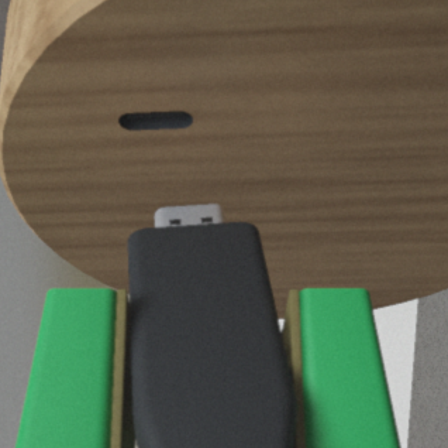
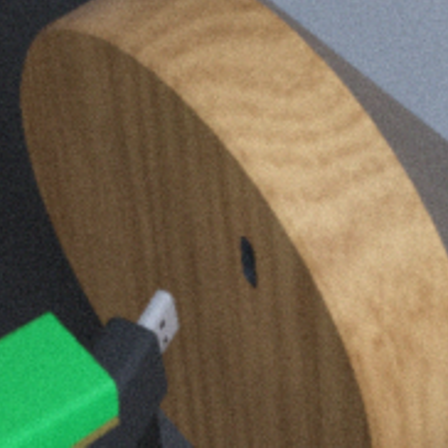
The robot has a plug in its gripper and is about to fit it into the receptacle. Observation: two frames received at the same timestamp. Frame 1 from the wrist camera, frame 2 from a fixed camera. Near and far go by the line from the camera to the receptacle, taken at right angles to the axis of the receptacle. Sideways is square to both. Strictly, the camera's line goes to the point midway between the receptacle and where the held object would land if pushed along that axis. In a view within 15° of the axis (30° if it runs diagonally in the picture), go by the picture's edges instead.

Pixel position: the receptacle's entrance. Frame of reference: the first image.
(155, 120)
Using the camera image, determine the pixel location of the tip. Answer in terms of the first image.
(189, 213)
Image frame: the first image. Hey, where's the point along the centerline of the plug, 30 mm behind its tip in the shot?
(212, 398)
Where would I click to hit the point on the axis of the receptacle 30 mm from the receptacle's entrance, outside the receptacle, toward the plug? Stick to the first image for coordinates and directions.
(149, 353)
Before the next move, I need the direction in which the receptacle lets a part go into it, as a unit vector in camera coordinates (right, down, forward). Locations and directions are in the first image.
[0.00, -0.94, 0.34]
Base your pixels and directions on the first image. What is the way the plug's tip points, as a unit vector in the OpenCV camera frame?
[-0.09, -0.73, 0.67]
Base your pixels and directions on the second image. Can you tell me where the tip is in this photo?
(168, 308)
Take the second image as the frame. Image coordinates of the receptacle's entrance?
(248, 262)
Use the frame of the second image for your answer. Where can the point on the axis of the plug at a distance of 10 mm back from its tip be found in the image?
(128, 371)
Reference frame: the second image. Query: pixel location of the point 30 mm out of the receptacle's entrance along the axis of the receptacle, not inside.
(55, 392)
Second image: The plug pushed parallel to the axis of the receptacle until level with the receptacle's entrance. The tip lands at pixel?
(232, 265)
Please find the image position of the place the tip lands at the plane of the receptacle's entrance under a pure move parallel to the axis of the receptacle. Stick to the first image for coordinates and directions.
(190, 140)
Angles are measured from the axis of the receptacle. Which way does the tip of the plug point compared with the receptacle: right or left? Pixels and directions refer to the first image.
Left
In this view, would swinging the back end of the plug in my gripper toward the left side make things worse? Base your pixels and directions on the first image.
No
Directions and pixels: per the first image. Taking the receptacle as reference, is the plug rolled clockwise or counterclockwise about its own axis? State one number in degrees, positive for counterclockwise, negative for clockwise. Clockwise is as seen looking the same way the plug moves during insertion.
-3
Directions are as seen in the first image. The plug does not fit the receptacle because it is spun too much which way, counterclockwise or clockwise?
clockwise
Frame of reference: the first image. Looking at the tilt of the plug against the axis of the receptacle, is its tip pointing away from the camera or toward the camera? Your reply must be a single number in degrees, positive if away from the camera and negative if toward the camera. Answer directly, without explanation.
23
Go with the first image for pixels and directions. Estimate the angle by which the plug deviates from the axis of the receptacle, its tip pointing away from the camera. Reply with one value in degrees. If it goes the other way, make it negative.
23
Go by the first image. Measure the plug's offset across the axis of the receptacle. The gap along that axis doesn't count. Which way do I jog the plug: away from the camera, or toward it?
toward
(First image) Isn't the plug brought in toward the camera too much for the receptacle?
No
